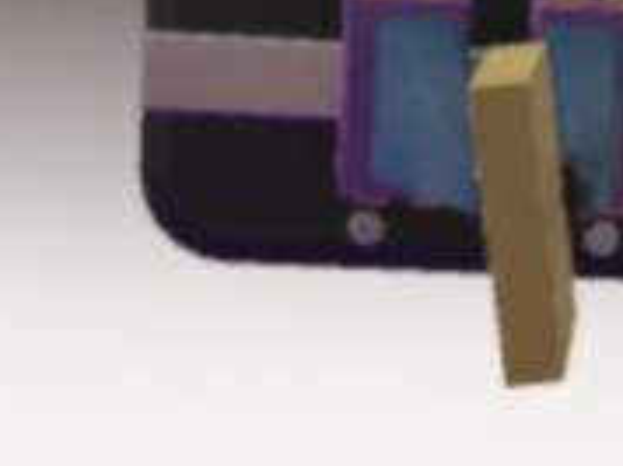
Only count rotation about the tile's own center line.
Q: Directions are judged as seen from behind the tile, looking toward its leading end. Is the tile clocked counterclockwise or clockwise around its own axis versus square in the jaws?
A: clockwise

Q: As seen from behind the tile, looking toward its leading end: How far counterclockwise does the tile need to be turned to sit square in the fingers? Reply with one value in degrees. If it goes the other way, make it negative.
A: 10
